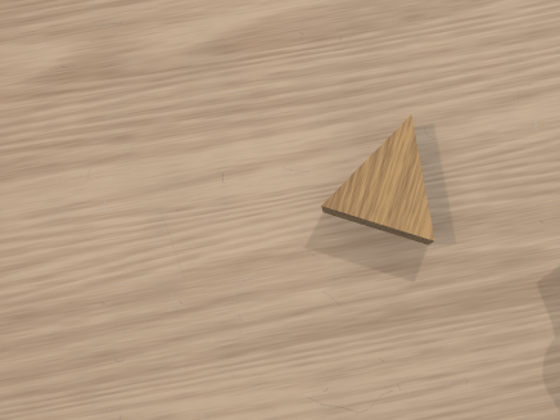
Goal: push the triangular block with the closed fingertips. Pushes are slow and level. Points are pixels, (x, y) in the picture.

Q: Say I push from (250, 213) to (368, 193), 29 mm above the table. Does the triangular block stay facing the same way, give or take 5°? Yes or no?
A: No
